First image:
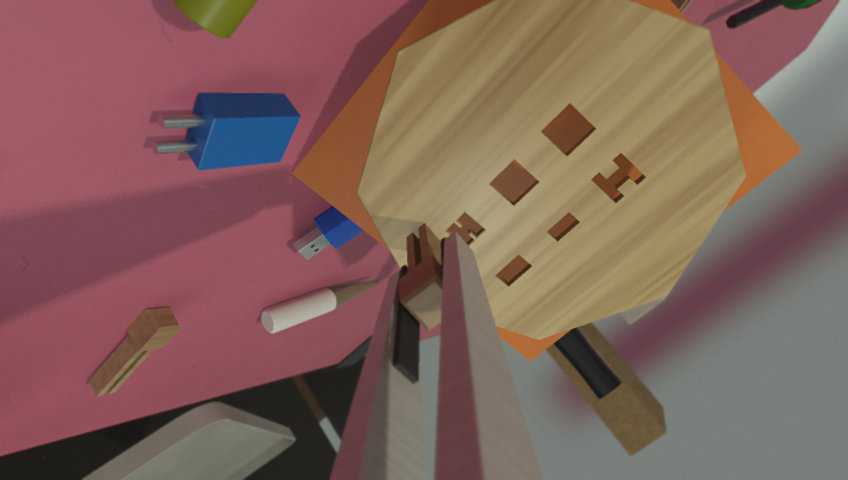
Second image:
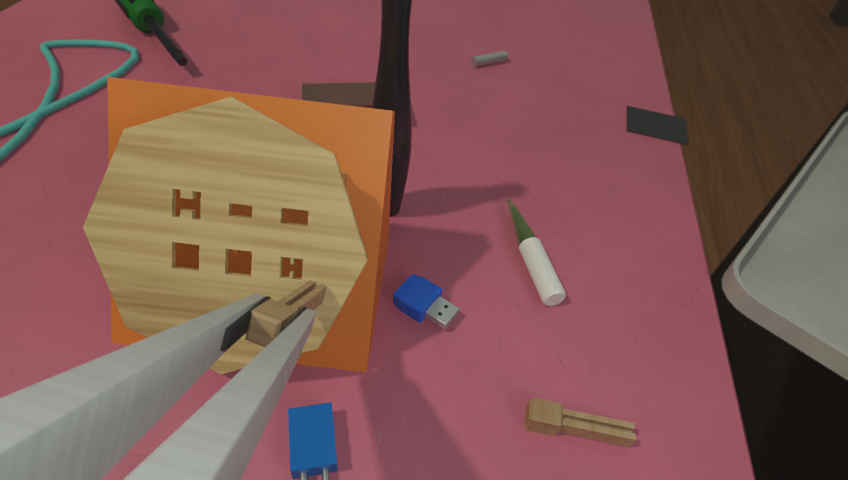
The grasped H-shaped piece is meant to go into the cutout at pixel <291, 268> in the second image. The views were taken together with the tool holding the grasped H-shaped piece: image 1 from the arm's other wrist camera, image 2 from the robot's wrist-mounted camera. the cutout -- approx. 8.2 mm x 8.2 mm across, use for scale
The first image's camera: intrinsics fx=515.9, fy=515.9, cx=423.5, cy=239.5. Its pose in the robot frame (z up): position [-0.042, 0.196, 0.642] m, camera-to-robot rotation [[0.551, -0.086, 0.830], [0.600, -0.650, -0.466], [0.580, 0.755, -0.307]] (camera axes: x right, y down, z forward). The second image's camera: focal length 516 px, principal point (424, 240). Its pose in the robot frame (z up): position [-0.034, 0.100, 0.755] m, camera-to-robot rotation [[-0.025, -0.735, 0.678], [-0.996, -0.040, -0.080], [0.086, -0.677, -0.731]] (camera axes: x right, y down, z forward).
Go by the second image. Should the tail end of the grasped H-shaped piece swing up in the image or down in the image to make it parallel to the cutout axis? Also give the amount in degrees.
Down, 2°
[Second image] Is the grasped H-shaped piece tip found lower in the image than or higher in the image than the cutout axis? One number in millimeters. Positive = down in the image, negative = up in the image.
+8.7
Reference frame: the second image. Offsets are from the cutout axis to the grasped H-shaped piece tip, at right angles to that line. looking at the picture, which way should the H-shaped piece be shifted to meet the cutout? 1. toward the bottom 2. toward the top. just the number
2
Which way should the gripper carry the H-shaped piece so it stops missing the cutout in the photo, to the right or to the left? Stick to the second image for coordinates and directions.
It should carry it to the left.
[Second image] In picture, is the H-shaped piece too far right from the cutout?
Yes
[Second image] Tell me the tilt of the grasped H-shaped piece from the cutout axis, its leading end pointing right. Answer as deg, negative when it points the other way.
+9
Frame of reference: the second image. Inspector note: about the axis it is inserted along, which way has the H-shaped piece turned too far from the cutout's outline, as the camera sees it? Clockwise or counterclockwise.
clockwise
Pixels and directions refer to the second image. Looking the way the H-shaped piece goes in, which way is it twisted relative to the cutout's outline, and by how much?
Clockwise, 10°
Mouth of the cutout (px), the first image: (465, 230)
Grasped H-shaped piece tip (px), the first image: (423, 238)
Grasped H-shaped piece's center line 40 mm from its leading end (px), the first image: (430, 298)
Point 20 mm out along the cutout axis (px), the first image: (465, 263)
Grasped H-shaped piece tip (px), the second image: (316, 291)
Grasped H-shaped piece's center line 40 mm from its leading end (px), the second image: (267, 327)
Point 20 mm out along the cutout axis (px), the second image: (275, 284)
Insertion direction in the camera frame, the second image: [0.01, -0.21, 0.98]
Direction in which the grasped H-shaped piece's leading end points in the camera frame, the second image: [0.18, -0.18, 0.97]
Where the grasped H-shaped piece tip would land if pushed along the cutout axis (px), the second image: (316, 291)
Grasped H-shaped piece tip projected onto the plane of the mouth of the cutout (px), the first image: (423, 237)
